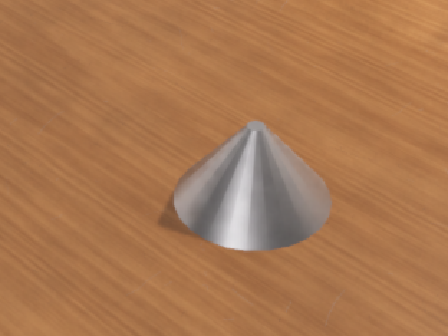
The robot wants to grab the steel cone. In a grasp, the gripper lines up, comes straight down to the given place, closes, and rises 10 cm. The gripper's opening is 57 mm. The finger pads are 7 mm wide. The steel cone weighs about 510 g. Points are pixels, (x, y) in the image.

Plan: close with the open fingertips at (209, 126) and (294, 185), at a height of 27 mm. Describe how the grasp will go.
It slips out of the fingers as they lift.
